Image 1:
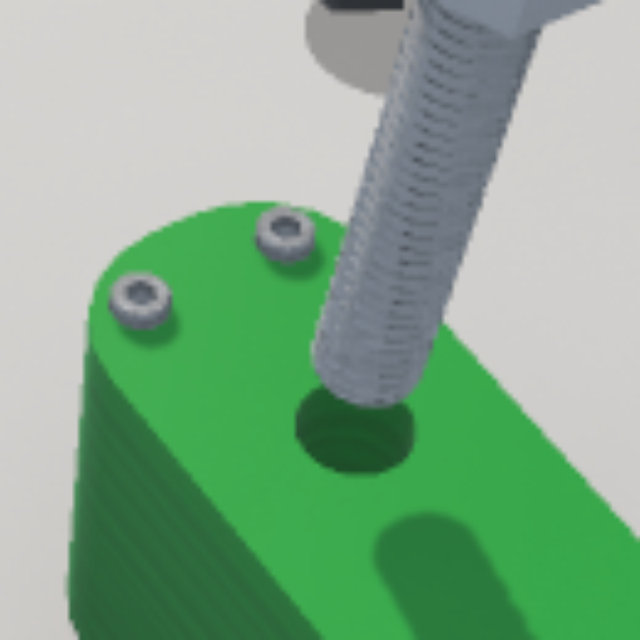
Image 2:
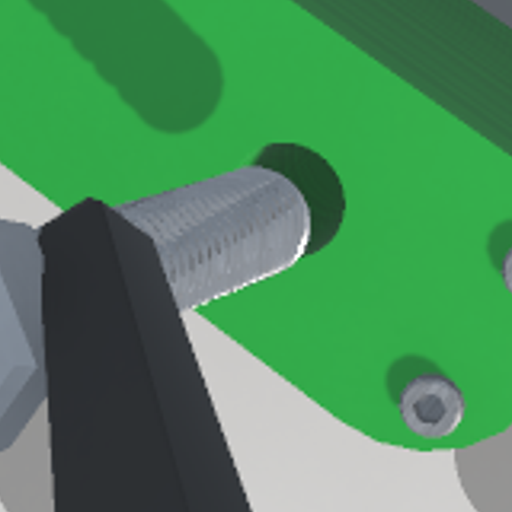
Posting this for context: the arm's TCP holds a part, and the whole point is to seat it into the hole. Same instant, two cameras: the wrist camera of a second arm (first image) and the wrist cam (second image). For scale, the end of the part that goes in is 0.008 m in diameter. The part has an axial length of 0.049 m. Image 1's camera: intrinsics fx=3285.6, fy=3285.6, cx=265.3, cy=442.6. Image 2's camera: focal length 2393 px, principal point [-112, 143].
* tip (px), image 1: [366, 362]
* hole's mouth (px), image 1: [355, 427]
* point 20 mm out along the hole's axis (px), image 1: [390, 236]
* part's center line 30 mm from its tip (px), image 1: [454, 87]
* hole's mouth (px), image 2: [286, 200]
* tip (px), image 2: [259, 221]
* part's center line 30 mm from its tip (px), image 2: [70, 286]
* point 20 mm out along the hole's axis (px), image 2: [201, 260]
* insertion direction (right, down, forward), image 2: [0.43, -0.17, 0.89]
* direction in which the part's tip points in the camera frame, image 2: [0.51, -0.10, 0.86]
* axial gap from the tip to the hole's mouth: 0.7 cm
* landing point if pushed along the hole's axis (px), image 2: [287, 201]
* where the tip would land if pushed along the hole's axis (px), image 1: [354, 426]

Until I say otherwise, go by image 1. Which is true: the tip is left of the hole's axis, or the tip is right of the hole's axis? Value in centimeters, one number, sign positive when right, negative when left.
0.0

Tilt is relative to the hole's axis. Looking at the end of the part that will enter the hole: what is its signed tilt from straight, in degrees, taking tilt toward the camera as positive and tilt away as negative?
-5°

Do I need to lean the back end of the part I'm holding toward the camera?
No.

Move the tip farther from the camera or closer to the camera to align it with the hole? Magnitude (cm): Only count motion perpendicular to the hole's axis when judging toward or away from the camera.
0.0 cm

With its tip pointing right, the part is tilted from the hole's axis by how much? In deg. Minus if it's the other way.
-4

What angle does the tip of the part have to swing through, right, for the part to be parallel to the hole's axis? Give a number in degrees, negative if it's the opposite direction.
+4
